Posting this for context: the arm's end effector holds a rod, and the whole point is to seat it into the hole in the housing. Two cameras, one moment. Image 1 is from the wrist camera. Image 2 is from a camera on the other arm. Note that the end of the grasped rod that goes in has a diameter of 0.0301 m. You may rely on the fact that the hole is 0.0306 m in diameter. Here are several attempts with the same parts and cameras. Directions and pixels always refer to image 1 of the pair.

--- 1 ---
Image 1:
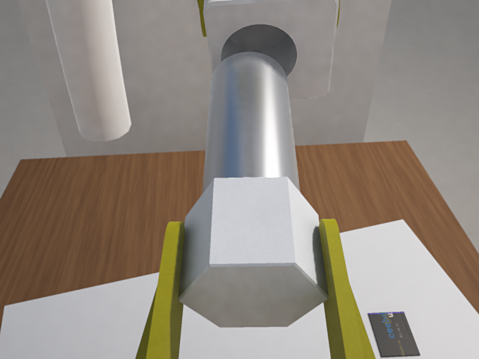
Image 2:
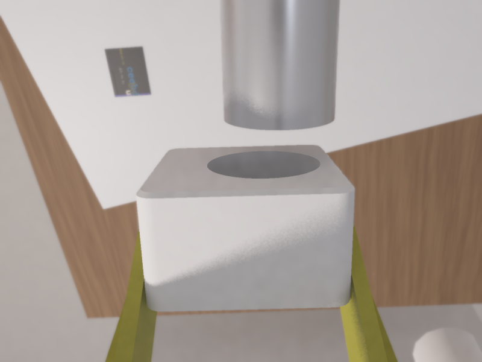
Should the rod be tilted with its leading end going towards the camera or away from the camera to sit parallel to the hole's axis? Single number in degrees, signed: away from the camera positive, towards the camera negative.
-4

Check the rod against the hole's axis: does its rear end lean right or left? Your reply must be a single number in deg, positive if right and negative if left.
0

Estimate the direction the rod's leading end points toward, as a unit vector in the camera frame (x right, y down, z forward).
[0.00, -0.74, 0.67]

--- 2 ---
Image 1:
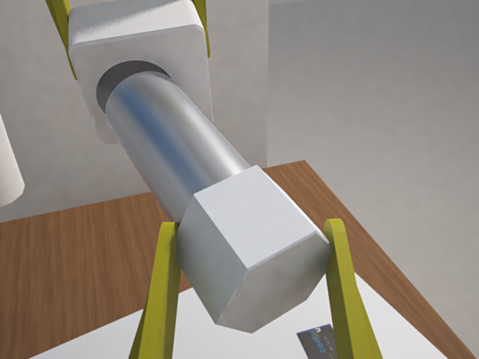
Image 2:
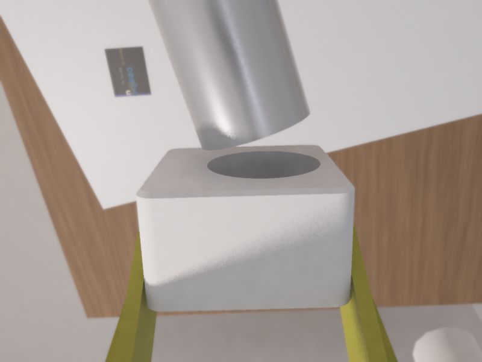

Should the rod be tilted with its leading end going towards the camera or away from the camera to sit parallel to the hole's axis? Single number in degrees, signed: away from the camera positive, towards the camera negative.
-2

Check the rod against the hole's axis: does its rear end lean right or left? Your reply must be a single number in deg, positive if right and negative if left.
+17

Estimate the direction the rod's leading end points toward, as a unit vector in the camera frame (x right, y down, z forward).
[-0.52, -0.61, 0.60]

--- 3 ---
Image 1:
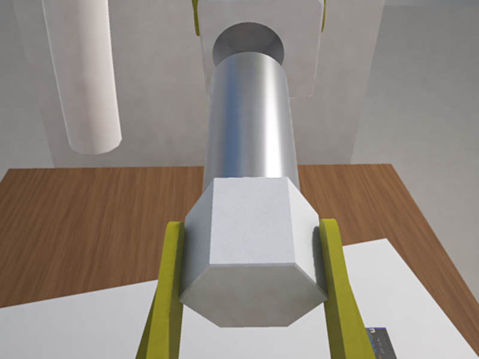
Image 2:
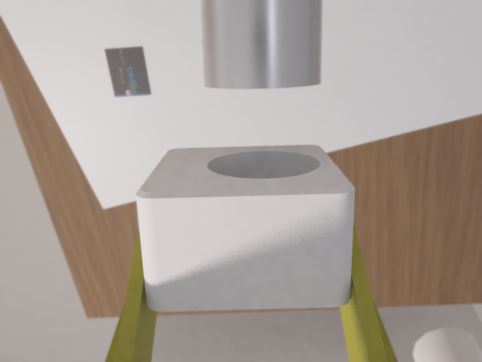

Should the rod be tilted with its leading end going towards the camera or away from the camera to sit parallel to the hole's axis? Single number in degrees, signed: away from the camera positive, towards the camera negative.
0

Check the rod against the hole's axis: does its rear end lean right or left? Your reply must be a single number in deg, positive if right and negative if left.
0

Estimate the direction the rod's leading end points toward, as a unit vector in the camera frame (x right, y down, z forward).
[0.00, -0.74, 0.67]
